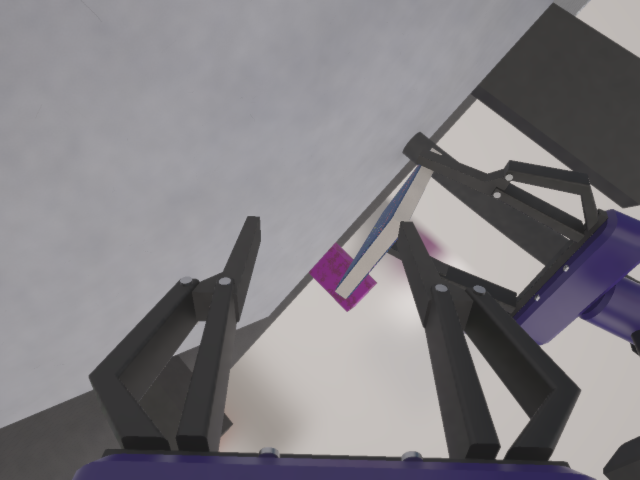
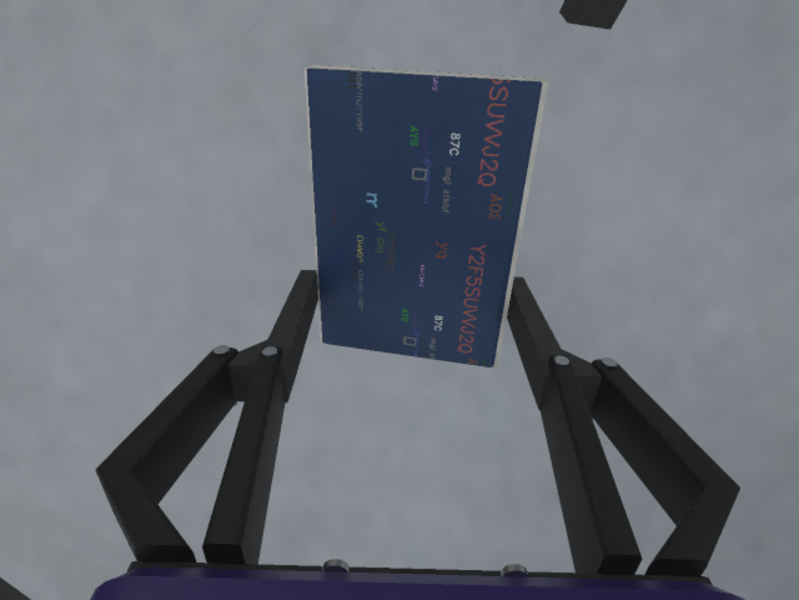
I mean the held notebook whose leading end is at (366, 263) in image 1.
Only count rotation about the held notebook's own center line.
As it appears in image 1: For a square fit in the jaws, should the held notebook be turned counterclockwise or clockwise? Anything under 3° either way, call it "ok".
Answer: Counterclockwise
